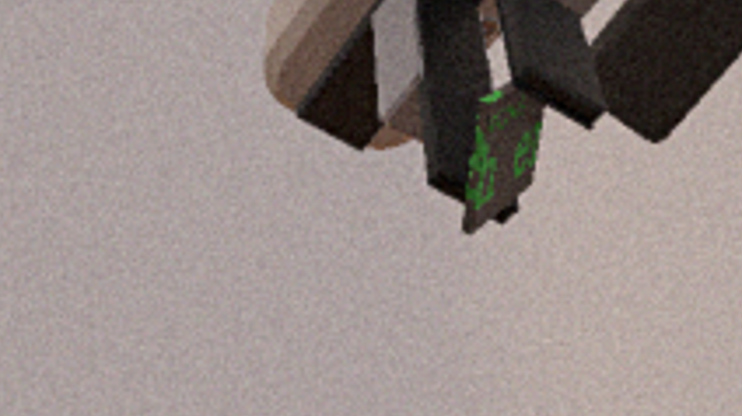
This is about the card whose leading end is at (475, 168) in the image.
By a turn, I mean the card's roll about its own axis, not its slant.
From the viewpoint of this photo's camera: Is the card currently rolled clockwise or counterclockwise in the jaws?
counterclockwise
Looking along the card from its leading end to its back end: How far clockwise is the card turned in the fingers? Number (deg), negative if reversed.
-29.9
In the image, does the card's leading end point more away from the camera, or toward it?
toward
